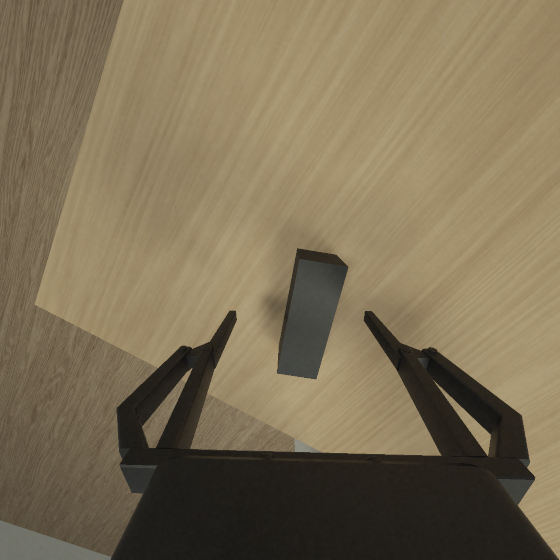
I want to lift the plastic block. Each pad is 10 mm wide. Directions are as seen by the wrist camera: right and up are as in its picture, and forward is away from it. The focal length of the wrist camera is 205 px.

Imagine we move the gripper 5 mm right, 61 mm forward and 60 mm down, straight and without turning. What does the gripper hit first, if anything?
Nothing

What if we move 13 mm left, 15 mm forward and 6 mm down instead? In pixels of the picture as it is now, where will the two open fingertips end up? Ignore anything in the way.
(225, 319) and (343, 319)

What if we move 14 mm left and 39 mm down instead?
(220, 360) and (347, 361)

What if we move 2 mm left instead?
(234, 315) and (361, 315)

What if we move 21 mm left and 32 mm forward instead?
(222, 310) and (329, 310)
